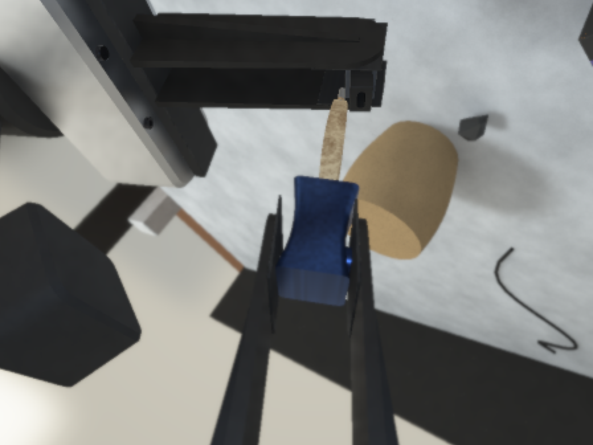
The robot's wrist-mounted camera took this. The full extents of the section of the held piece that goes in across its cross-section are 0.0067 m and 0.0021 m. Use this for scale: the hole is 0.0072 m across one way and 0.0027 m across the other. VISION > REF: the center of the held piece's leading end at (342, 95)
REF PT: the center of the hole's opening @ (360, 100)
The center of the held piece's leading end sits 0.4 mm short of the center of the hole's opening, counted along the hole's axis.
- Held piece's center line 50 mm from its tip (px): (319, 231)
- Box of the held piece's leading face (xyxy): [338, 87, 345, 103]
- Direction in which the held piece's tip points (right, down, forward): [0.15, -0.80, 0.58]
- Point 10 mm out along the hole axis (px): (361, 124)
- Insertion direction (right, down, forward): [0.05, -0.84, 0.54]
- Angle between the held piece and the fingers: 11 deg
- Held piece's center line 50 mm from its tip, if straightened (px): (339, 238)
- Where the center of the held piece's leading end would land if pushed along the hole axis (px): (342, 94)
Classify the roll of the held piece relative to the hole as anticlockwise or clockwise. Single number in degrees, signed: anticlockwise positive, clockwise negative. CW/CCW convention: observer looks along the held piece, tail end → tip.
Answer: -3
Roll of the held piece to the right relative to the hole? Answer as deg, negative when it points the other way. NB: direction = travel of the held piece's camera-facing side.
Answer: 3
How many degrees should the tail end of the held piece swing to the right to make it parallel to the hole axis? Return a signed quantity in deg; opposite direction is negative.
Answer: 6
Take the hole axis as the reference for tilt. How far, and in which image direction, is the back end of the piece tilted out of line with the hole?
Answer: 6° to the left
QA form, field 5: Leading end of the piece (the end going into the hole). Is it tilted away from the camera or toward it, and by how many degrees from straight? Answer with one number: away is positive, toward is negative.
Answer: 3°
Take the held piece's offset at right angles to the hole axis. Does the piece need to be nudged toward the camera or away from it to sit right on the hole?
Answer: Away from it
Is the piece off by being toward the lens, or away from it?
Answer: Toward the lens, 2.8 mm.
